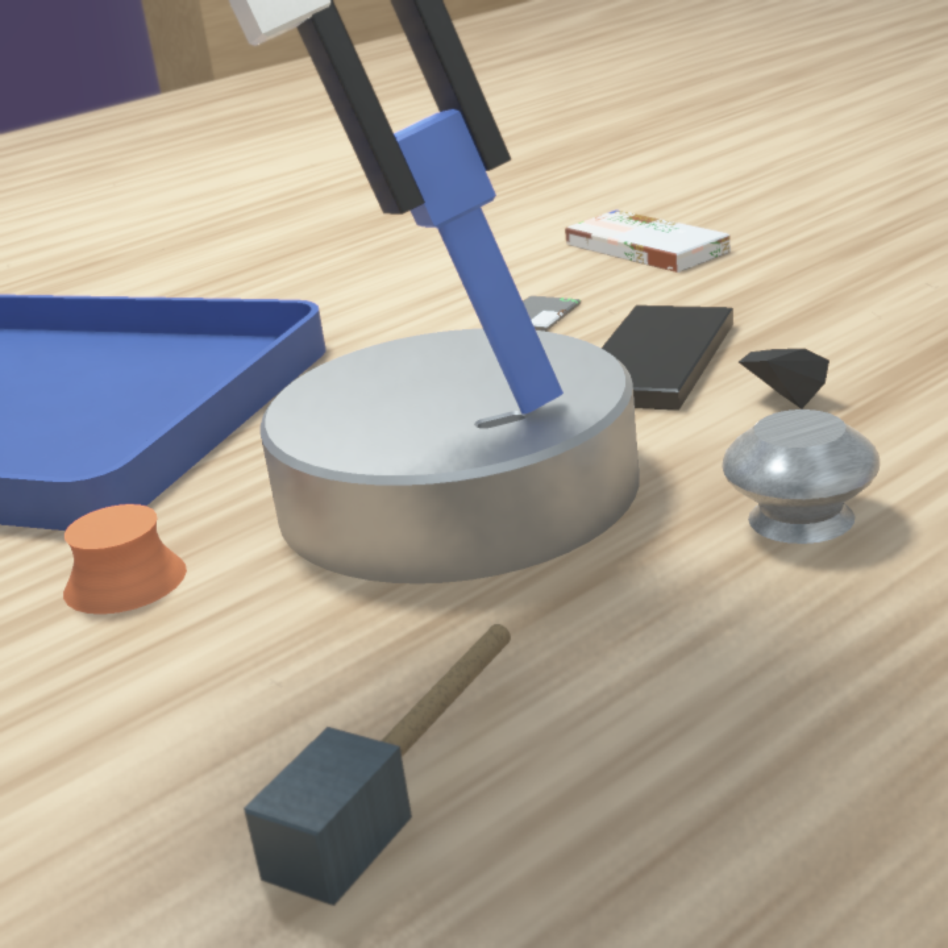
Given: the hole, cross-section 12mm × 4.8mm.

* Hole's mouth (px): [500, 419]
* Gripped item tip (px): [542, 403]
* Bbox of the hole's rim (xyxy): [477, 412, 524, 427]
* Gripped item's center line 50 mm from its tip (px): [456, 213]
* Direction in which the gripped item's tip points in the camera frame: [0.41, 0.87, 0.29]
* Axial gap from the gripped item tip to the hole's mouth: 1.7 mm
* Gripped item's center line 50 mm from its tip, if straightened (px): [521, 201]
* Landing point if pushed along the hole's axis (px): [543, 409]
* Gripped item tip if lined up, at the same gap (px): [500, 413]

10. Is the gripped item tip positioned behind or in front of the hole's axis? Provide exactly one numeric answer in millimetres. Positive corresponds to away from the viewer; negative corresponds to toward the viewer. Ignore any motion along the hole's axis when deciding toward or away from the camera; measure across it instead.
3.2

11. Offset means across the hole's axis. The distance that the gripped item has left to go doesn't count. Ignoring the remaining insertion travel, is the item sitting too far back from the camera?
Yes.

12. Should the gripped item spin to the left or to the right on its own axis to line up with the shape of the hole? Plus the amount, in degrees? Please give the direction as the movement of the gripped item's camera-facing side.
Left, 1.1°

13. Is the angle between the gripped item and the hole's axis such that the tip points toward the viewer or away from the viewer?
Toward

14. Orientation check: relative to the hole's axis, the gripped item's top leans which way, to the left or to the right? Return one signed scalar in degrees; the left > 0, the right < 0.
17.4

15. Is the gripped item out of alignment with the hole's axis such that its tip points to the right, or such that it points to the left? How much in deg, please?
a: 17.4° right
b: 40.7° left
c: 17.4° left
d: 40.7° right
a

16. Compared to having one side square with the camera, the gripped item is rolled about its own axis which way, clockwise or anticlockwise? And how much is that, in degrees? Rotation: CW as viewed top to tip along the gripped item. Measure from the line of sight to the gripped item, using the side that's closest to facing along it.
Anticlockwise, 14.4°
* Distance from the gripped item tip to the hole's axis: 10.9 mm
